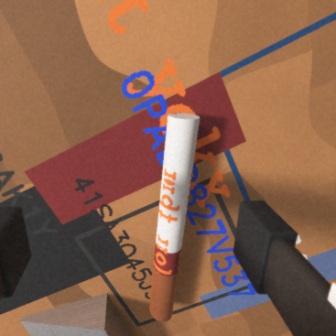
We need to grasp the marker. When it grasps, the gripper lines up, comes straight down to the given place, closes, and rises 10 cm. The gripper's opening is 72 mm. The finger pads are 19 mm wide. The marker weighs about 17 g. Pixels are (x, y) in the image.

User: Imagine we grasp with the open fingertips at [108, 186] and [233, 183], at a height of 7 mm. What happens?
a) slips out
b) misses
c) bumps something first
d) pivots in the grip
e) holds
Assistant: e
